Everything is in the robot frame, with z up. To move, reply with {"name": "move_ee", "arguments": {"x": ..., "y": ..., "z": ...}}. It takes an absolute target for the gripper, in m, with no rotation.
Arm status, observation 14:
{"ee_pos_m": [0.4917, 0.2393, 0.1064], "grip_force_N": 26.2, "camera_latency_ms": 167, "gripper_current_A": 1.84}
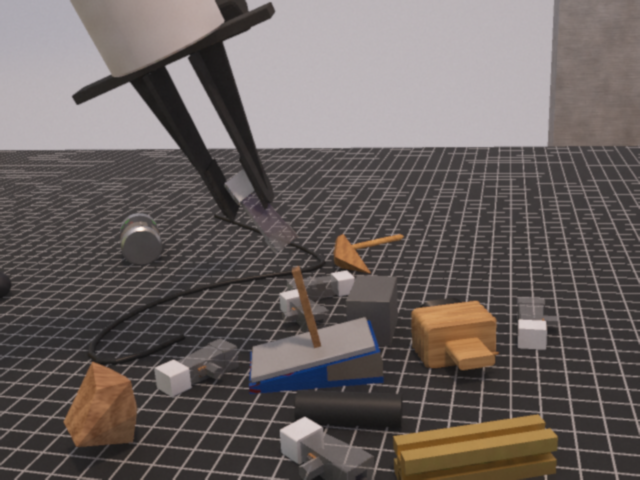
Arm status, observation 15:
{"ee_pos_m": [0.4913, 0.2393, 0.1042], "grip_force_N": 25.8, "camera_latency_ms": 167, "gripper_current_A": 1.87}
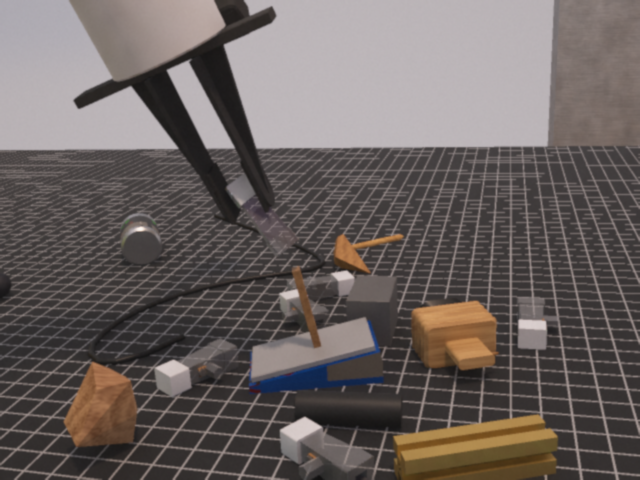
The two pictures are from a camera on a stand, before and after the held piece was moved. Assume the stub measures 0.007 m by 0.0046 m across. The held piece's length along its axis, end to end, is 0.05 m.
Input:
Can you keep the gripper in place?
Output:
{"name": "move_ee", "arguments": {"x": 0.4913, "y": 0.2393, "z": 0.1042}}

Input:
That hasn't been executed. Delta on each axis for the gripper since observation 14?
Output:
[-0.0004, 0.0000, -0.0022]

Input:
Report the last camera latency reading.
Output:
167 ms
